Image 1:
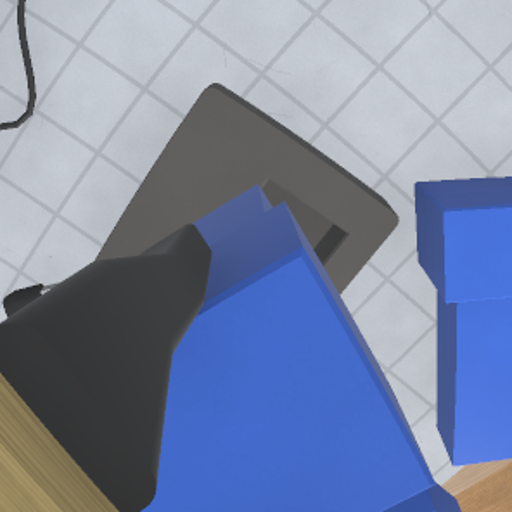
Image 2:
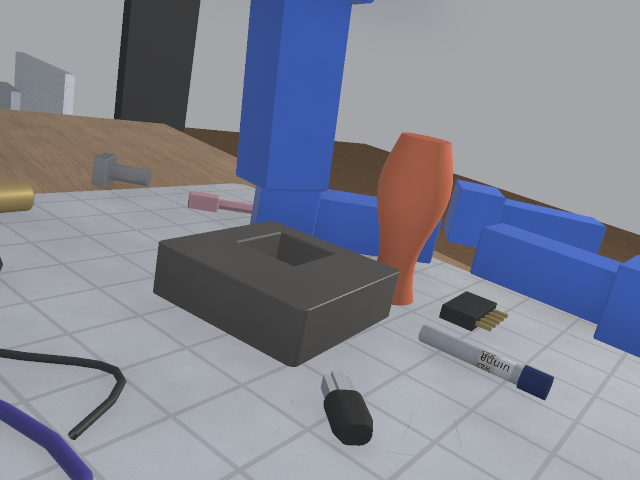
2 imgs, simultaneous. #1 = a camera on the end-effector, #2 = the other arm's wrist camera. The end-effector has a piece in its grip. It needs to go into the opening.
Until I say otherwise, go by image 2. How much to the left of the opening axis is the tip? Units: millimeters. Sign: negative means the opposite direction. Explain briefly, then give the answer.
Tip at (280, 184), opening at (287, 247)
Gap along the axis ≈ 40.4 mm
Pushed straight in, it lands at (268, 253)
Its miss has a component of 17.2 px left
Scale that way ≈ 1.73 px/mm
Offset = 17.2 / 1.73 = 9.9 mm
Answer: 9.9

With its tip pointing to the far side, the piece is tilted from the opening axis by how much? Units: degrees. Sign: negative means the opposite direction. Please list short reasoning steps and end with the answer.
If it were straight, the piece would be seen about 78° from end-on
It's seen about 79° from end-on
Its tail end leans 79 - 78 = 1° to the far side, so its tip points to the near side
Answer: -1

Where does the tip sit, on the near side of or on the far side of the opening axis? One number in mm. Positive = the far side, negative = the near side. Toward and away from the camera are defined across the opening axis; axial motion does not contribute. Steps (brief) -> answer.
Image 2: tip at (280, 184), opening at (287, 247)
Image 1: tip at (240, 251), opening at (280, 243)
Let g be the gap along the axis, d the offset away from image 2's camera, and s the offset to the right in image 2
s ≈ -9.9 mm
In image 2 it looks 33.3 mm out along the axis: 0.95 g + 0.31 d = 33.3
In image 1 it looks -14.9 mm across the axis (right is positive): 0.99 d - 0.13 s = -14.9
Solving: g = 40.4 mm, d = -16.4 mm
Answer: -16.4

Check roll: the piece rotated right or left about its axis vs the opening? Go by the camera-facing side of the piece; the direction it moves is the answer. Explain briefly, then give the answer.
Across its tip, its midline runs from (251, 183) to (308, 184)
Matched to the opening, that would run from (260, 186) to (299, 181)
So it's rolled about 24° left
Answer: left

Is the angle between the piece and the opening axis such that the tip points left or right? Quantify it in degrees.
4° right

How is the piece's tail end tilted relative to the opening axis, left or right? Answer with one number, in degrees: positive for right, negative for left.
-4

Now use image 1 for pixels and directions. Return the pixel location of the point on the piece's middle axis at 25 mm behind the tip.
(241, 269)

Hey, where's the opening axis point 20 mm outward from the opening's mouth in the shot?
(282, 258)

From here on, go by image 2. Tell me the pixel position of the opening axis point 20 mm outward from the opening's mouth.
(293, 215)

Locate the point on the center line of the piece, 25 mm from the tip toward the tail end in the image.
(285, 138)

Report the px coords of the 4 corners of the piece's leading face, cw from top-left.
(238, 177), (293, 178), (324, 191), (266, 191)

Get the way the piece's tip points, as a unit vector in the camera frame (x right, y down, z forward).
[-0.12, 0.96, 0.26]

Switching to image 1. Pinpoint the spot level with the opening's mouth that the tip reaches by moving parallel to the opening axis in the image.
(242, 222)
